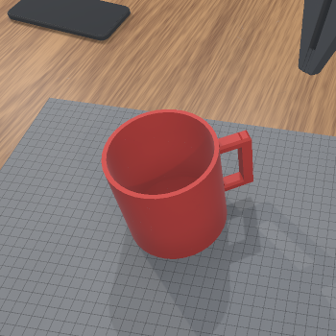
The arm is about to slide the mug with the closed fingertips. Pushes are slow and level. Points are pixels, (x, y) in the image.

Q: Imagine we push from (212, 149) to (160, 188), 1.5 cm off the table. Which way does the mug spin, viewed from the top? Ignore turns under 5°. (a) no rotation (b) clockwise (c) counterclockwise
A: c
